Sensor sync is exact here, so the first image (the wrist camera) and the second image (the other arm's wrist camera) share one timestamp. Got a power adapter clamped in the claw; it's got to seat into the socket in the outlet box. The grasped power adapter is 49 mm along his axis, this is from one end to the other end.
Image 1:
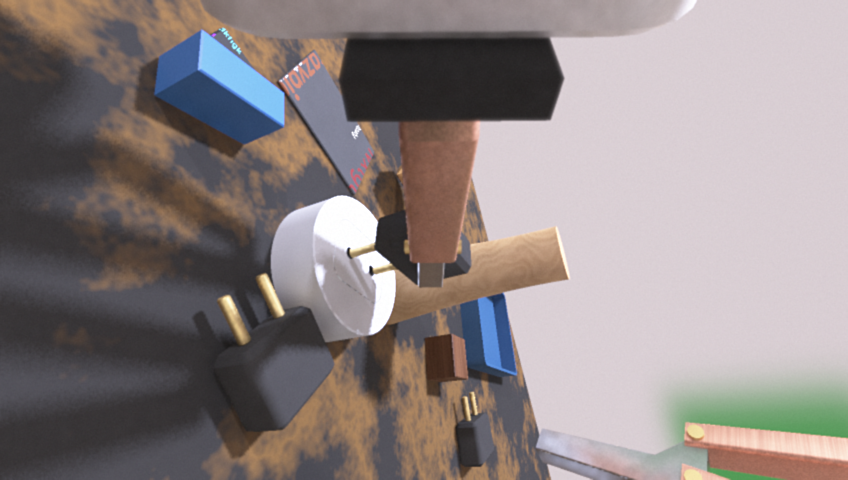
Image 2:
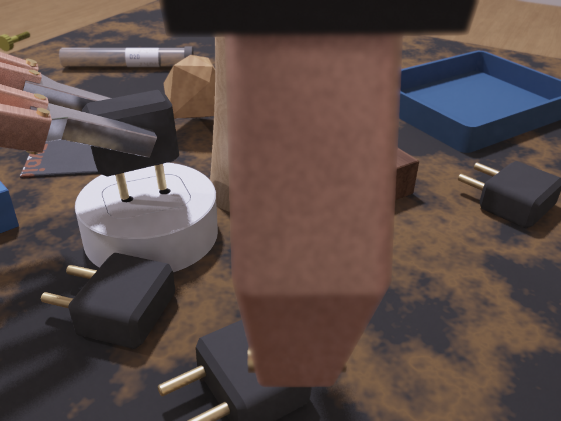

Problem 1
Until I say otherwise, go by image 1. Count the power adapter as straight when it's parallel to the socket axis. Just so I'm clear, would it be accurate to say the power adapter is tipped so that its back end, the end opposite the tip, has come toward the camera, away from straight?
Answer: Yes
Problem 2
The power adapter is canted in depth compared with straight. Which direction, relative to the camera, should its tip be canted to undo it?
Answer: Toward the camera
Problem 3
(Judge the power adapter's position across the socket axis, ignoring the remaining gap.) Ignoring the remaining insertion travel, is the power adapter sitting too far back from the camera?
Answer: No.
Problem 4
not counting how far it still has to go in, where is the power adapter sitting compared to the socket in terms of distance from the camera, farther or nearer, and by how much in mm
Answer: nearer, 1.9 mm
